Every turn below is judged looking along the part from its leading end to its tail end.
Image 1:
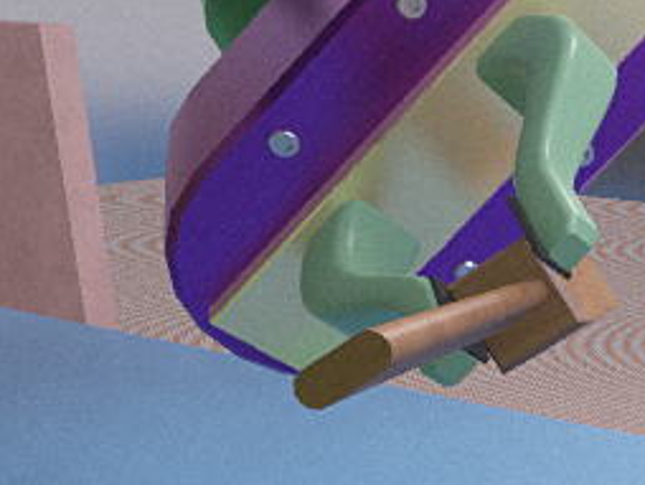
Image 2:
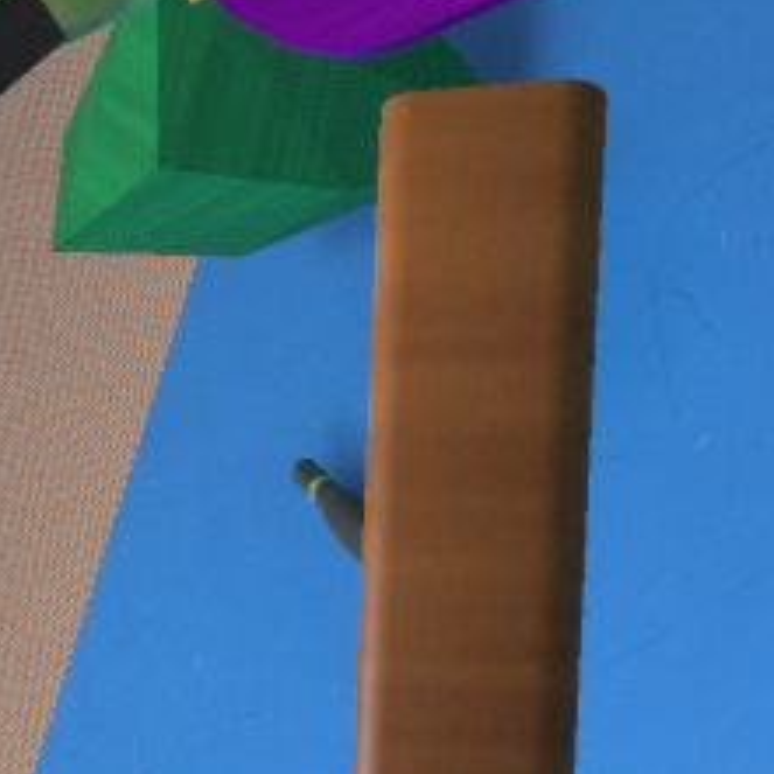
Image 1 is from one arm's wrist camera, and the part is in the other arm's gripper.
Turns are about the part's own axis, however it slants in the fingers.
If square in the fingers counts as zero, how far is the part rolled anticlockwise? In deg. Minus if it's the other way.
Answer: -12
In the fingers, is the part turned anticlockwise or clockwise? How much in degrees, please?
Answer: 12° clockwise
